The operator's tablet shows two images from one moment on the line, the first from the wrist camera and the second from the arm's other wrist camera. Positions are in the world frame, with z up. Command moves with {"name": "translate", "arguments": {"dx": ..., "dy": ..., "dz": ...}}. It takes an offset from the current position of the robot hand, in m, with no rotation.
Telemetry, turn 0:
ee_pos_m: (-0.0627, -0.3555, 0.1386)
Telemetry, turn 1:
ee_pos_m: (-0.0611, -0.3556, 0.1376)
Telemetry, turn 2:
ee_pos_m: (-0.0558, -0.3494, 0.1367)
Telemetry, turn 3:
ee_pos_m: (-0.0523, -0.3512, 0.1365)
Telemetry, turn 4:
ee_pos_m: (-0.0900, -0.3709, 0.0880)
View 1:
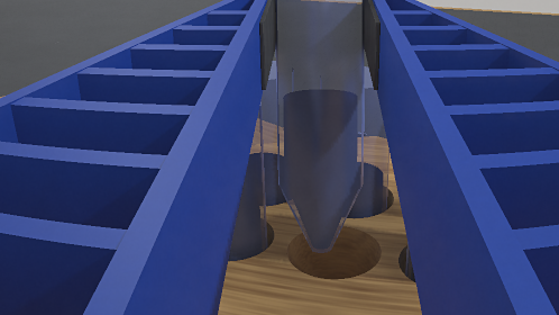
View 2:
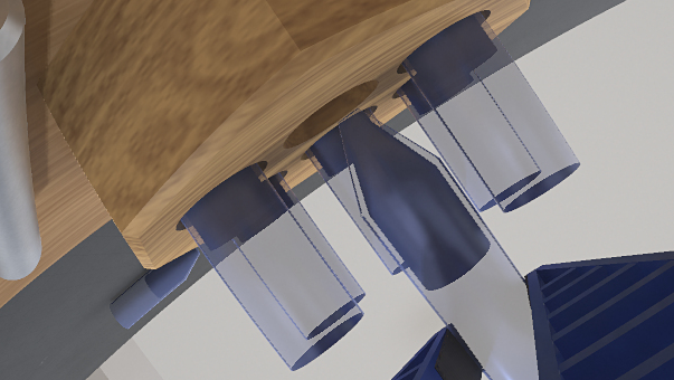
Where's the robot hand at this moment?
(-0.0900, -0.3709, 0.0880)
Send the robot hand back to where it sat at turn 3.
{"name": "translate", "arguments": {"dx": 0.0377, "dy": 0.0197, "dz": 0.0485}}
